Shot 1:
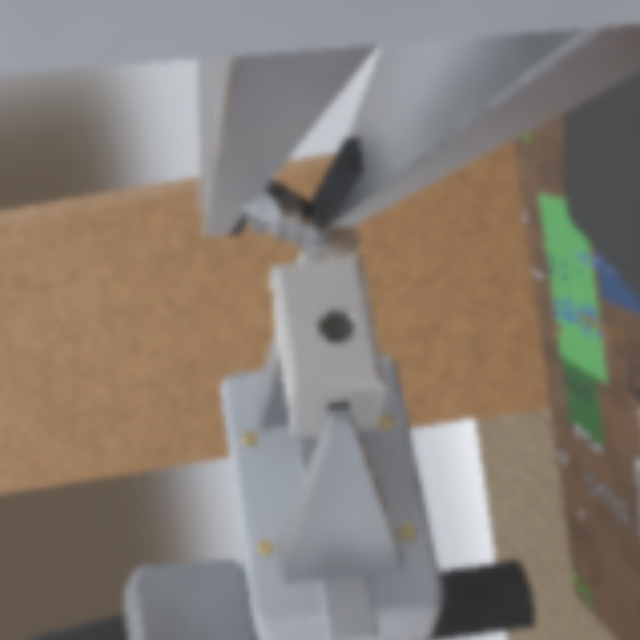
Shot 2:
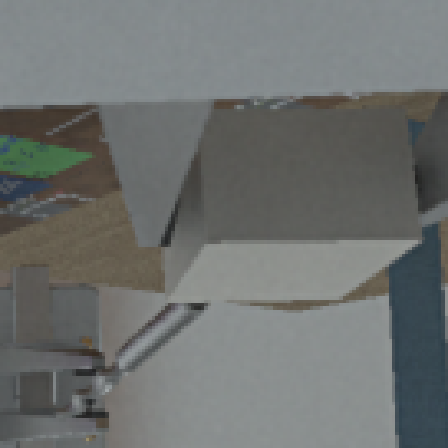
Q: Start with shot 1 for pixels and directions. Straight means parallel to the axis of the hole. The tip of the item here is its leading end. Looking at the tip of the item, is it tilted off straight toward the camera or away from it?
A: Away

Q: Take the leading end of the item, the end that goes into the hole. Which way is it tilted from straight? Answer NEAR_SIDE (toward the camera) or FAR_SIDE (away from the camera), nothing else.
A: FAR_SIDE

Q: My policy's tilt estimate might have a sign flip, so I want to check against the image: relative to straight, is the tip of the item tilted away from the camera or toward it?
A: The tip is tilted away from the camera.

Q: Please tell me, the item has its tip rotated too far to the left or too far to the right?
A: Too far to the right.

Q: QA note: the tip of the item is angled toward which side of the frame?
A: Right
